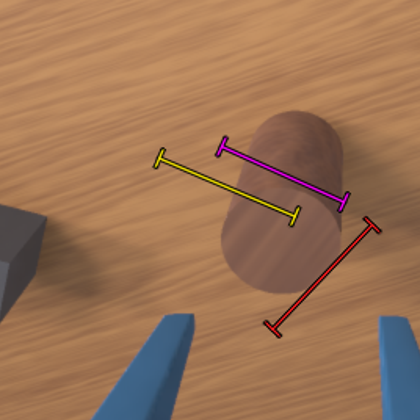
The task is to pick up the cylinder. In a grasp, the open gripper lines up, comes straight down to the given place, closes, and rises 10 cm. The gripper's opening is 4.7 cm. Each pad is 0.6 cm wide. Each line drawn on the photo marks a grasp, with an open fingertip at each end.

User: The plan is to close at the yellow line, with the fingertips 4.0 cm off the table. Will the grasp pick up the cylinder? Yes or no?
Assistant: No
